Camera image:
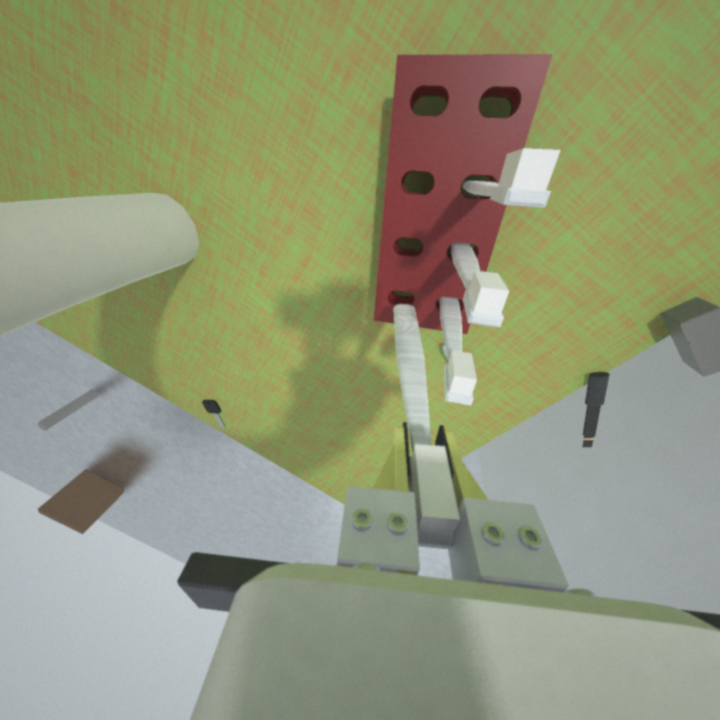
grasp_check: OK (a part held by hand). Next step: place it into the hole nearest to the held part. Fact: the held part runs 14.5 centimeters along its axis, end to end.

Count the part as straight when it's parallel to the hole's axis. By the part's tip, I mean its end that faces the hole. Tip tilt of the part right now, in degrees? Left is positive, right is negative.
+9°

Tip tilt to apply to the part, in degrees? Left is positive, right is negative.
-9°

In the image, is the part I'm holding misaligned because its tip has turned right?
No

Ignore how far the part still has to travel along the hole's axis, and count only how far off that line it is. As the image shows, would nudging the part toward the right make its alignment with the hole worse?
Yes

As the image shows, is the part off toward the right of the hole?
Yes

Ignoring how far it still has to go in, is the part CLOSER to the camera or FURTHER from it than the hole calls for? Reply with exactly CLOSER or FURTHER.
CLOSER

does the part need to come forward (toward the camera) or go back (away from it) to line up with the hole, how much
back, 5.4 mm

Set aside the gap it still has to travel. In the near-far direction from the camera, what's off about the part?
It's too near the camera.
